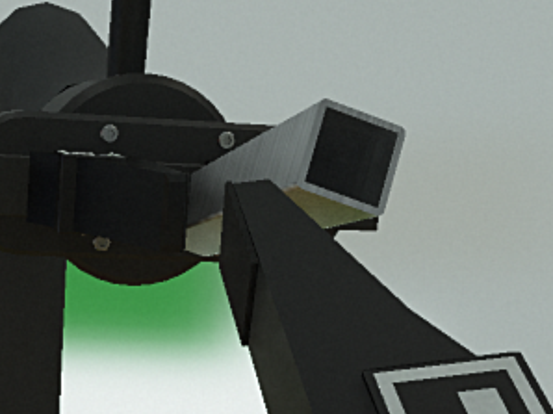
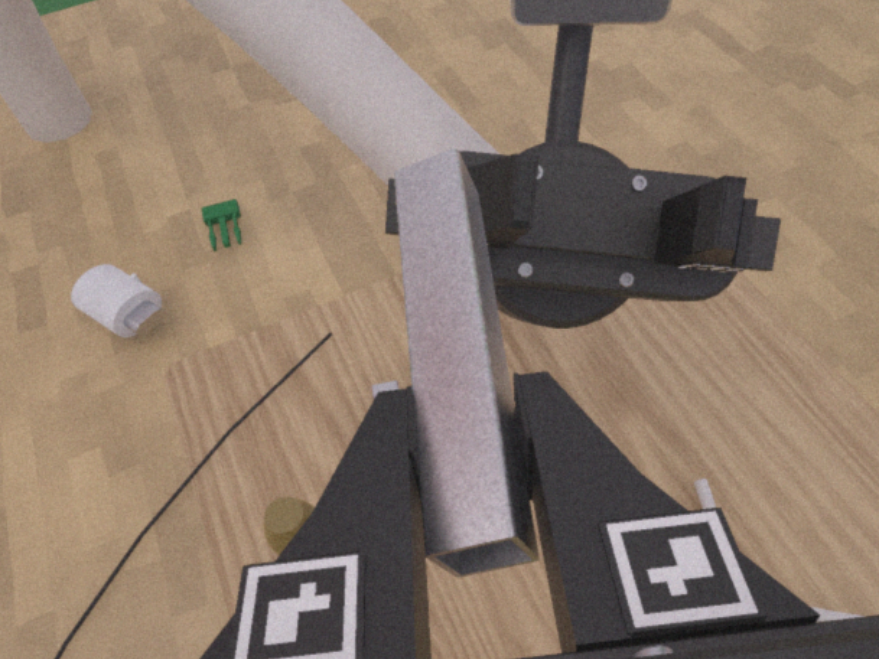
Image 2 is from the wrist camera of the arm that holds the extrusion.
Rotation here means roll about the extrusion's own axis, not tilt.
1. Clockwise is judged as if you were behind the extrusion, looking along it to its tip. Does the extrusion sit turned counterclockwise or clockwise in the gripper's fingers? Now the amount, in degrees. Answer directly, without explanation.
Counterclockwise, 17°
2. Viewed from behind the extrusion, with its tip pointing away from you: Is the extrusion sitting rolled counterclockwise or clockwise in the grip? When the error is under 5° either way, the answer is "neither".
Counterclockwise
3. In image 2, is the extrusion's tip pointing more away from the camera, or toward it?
Away
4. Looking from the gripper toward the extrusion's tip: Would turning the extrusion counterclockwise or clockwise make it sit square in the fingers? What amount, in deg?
Clockwise, 17°
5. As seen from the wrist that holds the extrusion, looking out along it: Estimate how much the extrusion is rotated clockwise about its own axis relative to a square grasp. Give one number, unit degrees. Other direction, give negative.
-17
